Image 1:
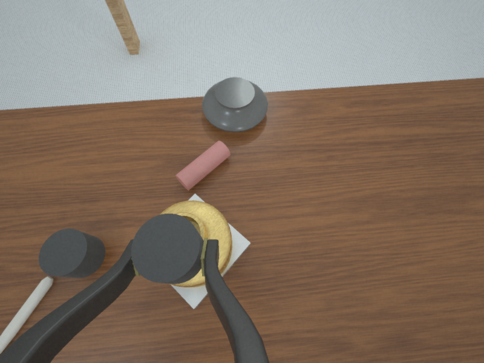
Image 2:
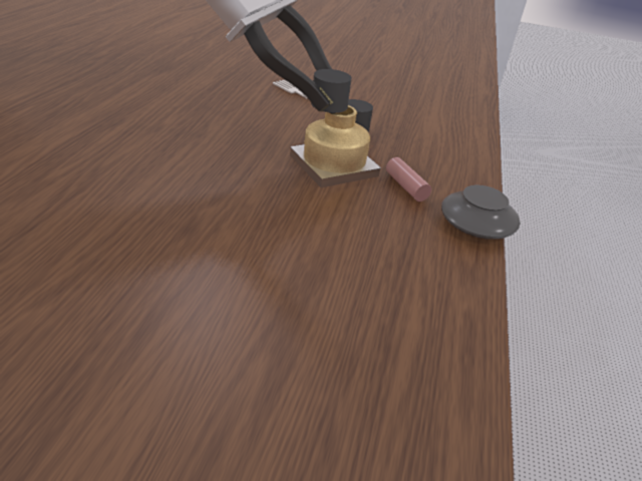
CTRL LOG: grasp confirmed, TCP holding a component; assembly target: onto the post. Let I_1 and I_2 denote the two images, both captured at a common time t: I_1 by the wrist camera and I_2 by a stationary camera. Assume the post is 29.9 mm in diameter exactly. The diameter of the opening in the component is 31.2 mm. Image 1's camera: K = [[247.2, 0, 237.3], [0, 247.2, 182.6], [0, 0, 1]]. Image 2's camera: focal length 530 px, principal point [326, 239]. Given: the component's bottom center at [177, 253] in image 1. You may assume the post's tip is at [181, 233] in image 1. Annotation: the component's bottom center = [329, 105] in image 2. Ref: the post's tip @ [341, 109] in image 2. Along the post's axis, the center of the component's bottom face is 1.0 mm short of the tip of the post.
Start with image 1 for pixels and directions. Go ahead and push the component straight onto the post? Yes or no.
No. Shift the component 1 mm to the right and 13 mm toward the top of the picture. Then slide it straight on.
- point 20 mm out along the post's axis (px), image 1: [174, 226]
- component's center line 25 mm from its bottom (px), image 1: [167, 247]
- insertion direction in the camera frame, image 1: [0.00, 0.39, 0.92]
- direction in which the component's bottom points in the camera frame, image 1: [0.00, 0.39, 0.92]
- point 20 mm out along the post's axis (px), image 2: [344, 89]
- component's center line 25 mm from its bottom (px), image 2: [332, 80]
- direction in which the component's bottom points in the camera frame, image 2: [-0.11, 0.80, 0.60]
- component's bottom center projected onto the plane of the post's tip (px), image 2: [329, 106]
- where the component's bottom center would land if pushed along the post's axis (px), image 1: [178, 253]
